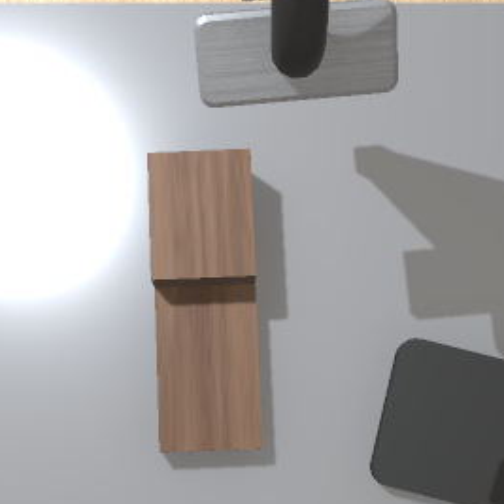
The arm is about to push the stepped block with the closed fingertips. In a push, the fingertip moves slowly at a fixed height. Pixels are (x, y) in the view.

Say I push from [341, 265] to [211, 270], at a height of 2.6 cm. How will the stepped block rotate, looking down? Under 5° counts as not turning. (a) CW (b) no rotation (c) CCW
b

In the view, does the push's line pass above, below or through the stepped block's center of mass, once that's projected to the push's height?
Through it

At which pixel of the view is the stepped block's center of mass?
[204, 274]

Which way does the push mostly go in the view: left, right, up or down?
left
